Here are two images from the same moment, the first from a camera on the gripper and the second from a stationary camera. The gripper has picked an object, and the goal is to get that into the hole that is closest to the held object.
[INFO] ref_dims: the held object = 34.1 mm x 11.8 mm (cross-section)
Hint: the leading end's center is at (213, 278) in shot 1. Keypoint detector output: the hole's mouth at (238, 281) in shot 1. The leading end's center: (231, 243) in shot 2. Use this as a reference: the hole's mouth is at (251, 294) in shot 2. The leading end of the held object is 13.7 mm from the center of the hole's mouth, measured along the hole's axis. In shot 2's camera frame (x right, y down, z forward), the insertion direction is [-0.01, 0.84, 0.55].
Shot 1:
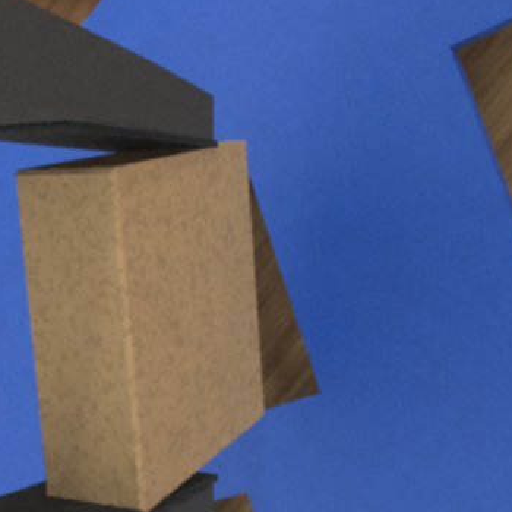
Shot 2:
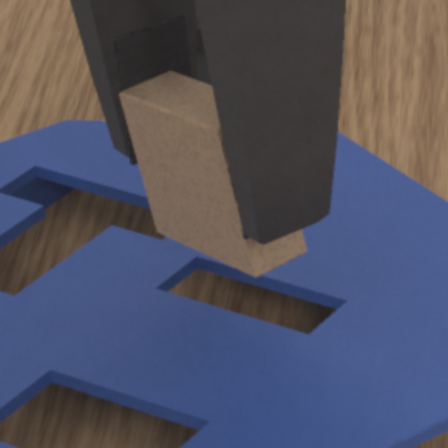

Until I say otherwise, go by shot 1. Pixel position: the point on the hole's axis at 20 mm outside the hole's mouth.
(159, 290)

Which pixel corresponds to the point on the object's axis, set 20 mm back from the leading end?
(130, 317)

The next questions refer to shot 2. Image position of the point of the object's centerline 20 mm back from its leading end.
(206, 148)

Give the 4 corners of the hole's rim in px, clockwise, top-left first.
(155, 288), (196, 256), (347, 300), (308, 334)

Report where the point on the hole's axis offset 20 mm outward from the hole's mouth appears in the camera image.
(241, 205)

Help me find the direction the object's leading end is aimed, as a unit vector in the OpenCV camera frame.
[0.13, 0.87, 0.48]

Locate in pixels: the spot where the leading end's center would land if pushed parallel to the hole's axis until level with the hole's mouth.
(237, 304)

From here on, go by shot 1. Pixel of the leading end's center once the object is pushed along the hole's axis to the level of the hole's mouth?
(263, 273)

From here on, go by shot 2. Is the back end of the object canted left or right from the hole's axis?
left

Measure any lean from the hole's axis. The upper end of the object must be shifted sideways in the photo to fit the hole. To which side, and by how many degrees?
Right, 7°

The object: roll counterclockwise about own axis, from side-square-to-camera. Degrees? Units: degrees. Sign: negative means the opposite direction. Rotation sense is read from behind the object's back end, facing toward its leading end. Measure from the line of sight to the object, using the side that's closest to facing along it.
27

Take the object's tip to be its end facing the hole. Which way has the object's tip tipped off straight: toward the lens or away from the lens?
Toward the lens, by 6°.

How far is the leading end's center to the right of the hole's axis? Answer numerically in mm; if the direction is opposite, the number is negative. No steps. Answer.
-3

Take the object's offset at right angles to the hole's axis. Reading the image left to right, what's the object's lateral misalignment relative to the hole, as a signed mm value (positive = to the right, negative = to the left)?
-3 mm

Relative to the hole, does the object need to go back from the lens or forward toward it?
Back from the lens, 3 mm.

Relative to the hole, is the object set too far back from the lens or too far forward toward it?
Too far forward toward the lens, 3 mm.

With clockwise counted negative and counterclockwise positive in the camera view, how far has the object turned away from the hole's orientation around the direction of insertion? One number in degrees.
-20°

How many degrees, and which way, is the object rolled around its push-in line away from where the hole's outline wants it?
20° clockwise.

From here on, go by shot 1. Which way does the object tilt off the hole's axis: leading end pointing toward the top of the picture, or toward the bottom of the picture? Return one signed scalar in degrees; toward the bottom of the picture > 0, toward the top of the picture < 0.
-9

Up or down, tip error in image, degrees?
Up 9°
